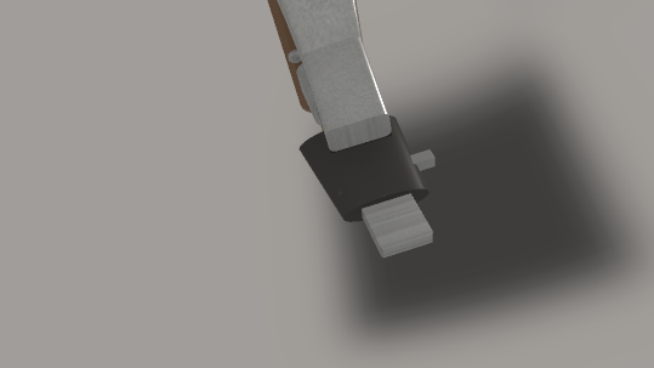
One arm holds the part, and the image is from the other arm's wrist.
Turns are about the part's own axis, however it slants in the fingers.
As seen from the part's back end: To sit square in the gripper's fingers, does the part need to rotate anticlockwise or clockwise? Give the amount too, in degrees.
Clockwise, 7°
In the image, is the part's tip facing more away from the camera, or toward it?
Toward
